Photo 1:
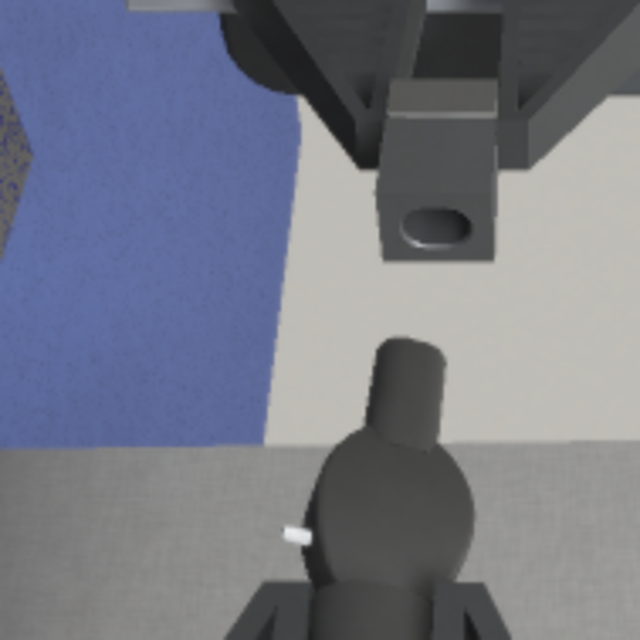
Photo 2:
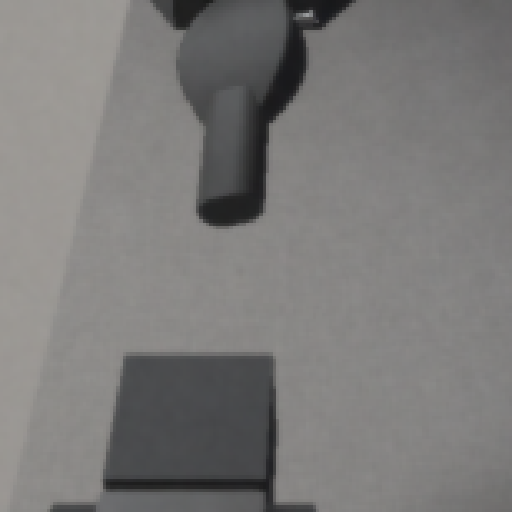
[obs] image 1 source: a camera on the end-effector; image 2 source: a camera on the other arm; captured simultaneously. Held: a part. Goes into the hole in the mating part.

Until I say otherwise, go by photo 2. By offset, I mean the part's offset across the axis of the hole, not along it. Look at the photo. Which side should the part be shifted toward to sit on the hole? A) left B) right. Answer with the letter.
A
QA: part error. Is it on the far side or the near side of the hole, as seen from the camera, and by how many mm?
Near side, 3 mm
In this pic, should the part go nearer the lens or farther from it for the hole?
Farther
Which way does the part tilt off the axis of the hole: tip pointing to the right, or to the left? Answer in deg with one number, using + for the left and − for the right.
-1
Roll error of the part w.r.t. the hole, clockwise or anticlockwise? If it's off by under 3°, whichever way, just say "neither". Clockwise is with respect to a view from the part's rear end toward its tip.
clockwise
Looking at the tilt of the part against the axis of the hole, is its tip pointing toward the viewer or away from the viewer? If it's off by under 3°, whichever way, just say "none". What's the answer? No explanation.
away
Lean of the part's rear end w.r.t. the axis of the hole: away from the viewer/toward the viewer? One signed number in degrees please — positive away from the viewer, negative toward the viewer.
-9
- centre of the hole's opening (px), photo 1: (436, 228)
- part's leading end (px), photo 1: (411, 357)
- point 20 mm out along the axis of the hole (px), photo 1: (425, 350)
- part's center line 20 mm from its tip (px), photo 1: (393, 490)
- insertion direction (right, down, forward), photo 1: [0.01, -0.67, 0.74]
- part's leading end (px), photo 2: (230, 211)
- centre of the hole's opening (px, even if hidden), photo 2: (203, 394)
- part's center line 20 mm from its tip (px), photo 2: (240, 83)
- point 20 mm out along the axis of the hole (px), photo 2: (219, 253)
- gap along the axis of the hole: 24 mm
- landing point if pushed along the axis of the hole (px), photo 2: (212, 374)
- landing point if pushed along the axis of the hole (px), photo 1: (425, 211)
